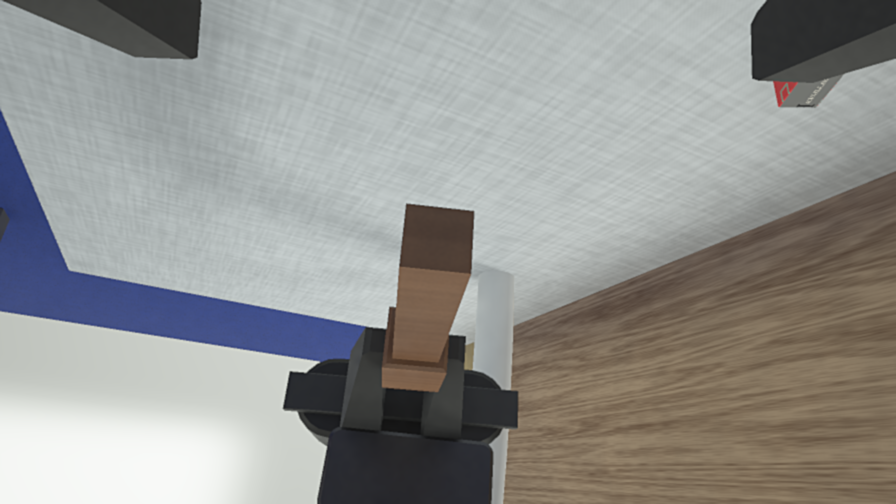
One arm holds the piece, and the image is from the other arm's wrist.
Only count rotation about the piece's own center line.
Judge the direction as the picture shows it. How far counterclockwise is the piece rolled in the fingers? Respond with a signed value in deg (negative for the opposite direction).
0
